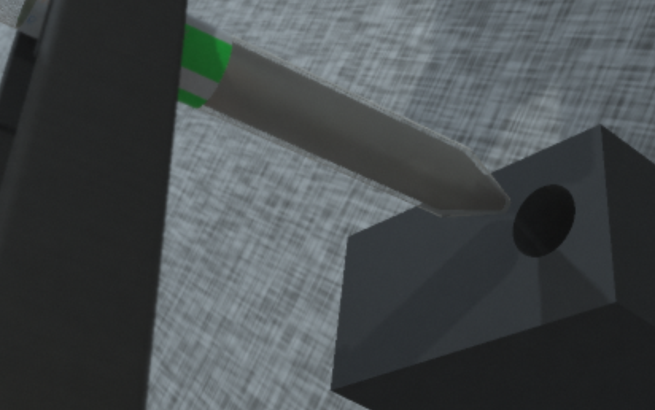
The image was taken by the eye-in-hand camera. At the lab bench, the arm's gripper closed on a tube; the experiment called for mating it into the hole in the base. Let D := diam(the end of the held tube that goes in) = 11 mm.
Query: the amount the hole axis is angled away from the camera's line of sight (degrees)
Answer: 48°
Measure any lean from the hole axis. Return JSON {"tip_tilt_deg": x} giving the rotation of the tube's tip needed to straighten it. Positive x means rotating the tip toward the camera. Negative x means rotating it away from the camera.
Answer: {"tip_tilt_deg": -4}
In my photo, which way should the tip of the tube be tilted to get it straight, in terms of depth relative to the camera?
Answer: Away from the camera
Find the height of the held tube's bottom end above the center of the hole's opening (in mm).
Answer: 5 mm
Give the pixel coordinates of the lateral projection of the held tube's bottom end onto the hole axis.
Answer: [520, 205]
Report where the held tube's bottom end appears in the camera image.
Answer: [504, 205]
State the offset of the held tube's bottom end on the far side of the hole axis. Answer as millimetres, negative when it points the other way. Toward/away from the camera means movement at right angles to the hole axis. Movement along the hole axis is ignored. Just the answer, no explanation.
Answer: 3
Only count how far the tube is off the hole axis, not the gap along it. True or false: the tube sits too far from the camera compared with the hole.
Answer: True
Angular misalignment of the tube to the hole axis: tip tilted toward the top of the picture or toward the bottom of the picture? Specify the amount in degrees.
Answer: Up, 7°
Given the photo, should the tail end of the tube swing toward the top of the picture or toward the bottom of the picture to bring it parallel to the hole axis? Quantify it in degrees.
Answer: Up, 7°
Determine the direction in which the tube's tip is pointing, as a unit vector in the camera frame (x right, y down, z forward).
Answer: [0.84, 0.43, 0.33]
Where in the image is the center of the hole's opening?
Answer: [543, 220]
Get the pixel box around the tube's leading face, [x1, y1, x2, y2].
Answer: [498, 196, 510, 213]
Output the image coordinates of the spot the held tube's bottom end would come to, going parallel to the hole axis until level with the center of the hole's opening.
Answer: [527, 219]
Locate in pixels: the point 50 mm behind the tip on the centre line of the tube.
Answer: [216, 72]
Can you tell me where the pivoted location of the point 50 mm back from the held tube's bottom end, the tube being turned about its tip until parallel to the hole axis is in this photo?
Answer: [248, 38]
